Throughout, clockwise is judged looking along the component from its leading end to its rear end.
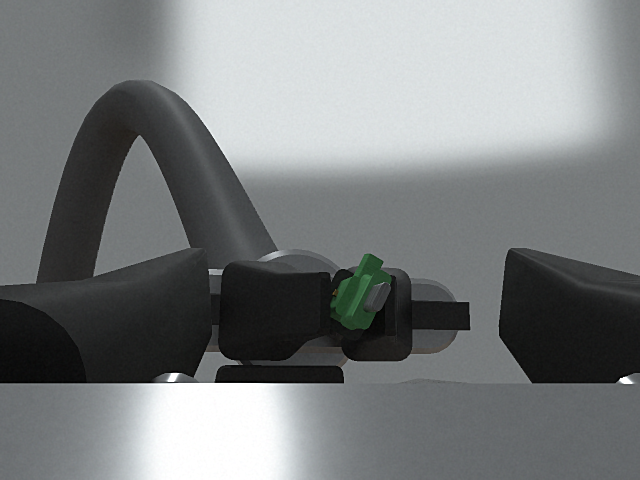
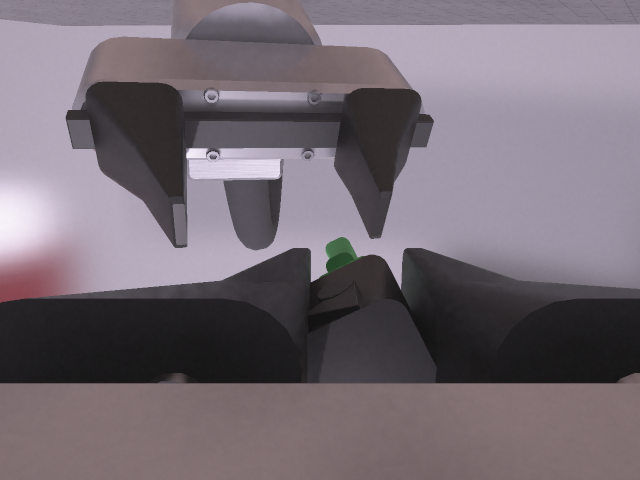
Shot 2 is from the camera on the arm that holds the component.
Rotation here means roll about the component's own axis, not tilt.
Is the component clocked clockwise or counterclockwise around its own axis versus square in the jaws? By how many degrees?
clockwise, 27°

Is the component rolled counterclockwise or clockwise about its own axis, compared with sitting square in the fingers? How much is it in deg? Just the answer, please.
clockwise, 27°

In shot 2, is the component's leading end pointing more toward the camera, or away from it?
away
